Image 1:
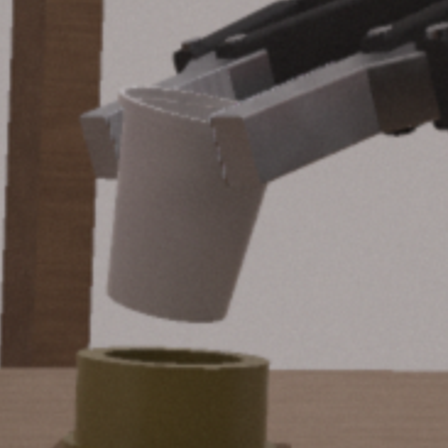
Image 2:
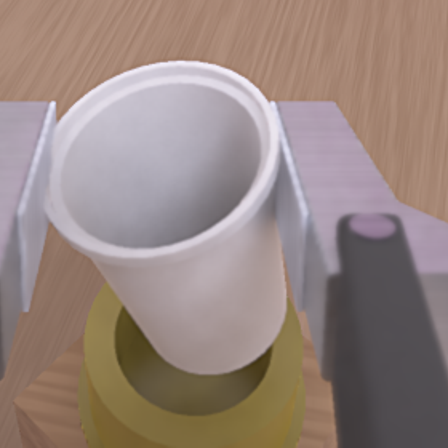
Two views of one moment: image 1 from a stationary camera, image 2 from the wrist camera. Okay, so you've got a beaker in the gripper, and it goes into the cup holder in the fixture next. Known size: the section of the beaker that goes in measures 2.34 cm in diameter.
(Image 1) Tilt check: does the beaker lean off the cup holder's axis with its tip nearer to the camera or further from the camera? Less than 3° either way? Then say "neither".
Further
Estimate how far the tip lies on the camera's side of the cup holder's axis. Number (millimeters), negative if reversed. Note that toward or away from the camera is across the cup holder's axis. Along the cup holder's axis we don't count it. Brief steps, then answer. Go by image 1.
Image 1: tip at (166, 303), cup holder at (173, 356)
Image 2: tip at (214, 302), cup holder at (193, 336)
Let g be the gap along the axis, d the offset away from image 1's camera, and s the offset to the right in image 1
s ≈ -1.8 mm
In image 1 it looks 10.1 mm out along the axis: 0.99 g + 0.1 d = 10.1
In image 2 it looks 3.1 mm across the axis (right is positive): 0.84 d - 0.55 s = 3.1
Solving: g = 9.9 mm, d = 2.5 mm
Answer: -2.5
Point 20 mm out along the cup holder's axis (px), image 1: (178, 251)
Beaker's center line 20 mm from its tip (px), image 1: (187, 202)
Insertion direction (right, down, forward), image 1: [-0.04, 1.00, 0.06]
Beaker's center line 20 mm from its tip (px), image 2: (186, 229)
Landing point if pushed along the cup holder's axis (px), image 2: (212, 336)
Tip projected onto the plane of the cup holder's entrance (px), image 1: (164, 354)
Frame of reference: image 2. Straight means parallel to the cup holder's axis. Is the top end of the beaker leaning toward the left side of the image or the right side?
Left side
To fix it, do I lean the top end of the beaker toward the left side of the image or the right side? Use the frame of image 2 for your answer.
Right side
